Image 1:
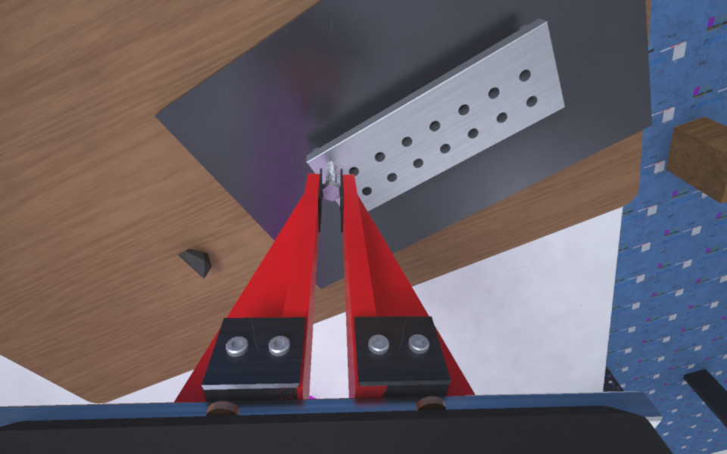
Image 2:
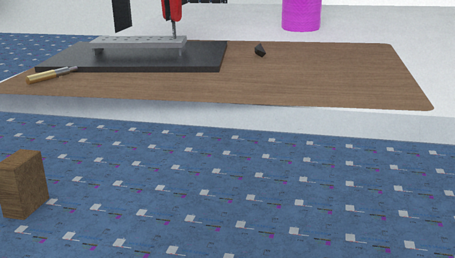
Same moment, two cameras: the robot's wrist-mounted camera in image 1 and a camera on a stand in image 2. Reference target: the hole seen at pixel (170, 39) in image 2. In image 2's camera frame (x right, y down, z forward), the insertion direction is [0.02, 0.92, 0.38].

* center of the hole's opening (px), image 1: (353, 171)
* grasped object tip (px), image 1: (331, 165)
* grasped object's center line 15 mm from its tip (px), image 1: (331, 178)
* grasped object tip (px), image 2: (174, 38)
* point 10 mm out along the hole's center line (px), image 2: (170, 31)
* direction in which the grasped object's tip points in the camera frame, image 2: [0.02, 0.88, 0.48]
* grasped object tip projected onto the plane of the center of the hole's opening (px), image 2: (174, 41)
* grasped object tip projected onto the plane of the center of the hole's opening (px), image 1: (331, 162)
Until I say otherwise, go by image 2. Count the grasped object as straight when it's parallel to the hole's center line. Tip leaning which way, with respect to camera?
Away from the camera.
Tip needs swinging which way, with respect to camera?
Toward the camera.
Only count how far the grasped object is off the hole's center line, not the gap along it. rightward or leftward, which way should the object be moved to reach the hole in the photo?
leftward
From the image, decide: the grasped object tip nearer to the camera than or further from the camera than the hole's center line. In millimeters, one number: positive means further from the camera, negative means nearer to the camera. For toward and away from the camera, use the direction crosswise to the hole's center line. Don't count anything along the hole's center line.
-11.6
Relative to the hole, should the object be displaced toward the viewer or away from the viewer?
Away from the viewer
